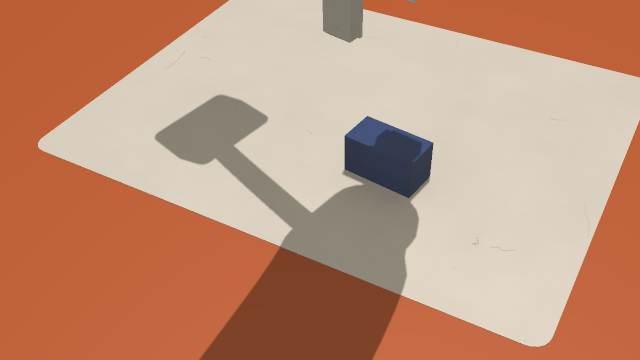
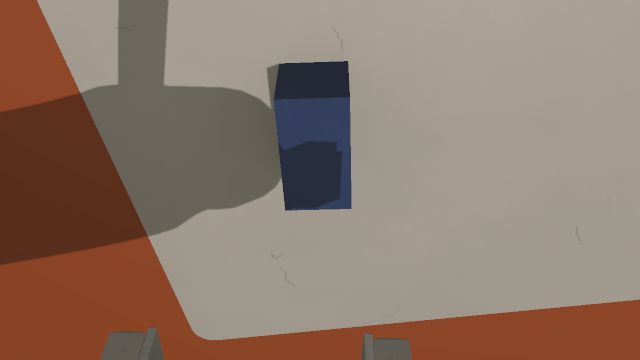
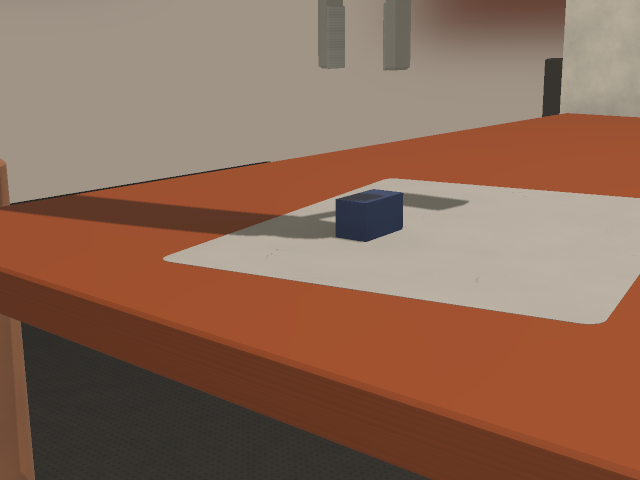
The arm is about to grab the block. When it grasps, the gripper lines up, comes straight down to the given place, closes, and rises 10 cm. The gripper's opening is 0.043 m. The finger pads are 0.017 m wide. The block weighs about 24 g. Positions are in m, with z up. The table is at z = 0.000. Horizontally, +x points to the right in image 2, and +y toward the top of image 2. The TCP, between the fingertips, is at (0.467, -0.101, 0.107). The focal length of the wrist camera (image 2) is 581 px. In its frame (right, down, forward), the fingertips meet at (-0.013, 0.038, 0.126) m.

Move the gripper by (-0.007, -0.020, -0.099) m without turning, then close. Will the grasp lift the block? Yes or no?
No
